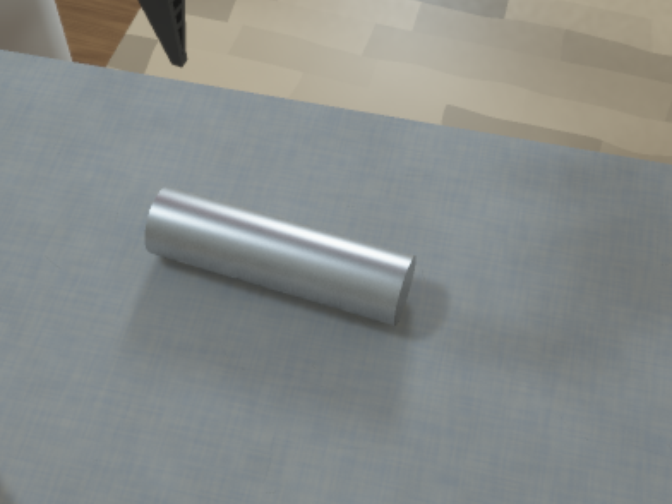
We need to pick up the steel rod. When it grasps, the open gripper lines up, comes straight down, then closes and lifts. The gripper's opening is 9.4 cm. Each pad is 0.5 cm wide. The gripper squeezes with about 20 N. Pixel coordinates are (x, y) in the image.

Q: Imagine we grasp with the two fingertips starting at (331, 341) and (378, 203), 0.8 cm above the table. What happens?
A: It swings in the fingers, since they grip too far from its center of mass.
